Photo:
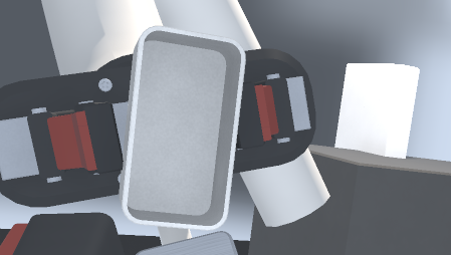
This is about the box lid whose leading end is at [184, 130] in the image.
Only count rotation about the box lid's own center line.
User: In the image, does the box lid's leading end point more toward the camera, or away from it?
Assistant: Toward

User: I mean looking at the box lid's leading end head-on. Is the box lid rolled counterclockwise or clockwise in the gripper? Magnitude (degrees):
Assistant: 17° clockwise

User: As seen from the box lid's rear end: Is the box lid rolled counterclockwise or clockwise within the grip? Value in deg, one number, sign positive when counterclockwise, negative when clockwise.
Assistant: 17
